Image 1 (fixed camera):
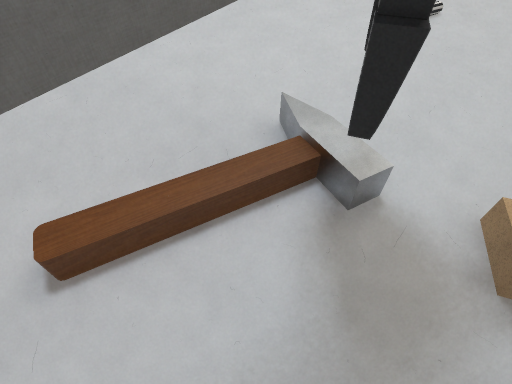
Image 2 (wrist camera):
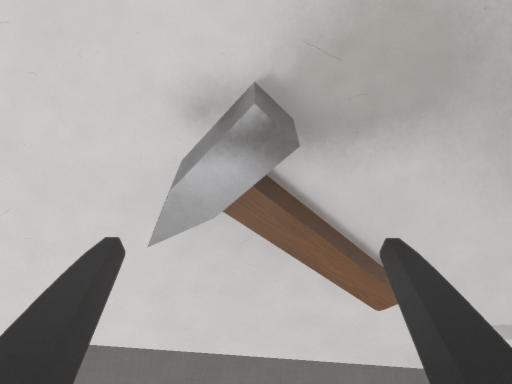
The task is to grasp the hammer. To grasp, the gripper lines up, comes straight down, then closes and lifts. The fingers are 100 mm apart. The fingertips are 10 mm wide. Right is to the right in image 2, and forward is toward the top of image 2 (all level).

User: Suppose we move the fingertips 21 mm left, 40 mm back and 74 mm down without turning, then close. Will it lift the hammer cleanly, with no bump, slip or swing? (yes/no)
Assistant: no

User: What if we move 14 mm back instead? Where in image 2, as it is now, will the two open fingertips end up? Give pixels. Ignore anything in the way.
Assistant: (132, 266) and (372, 266)

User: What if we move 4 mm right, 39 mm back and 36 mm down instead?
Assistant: (172, 240) and (346, 240)
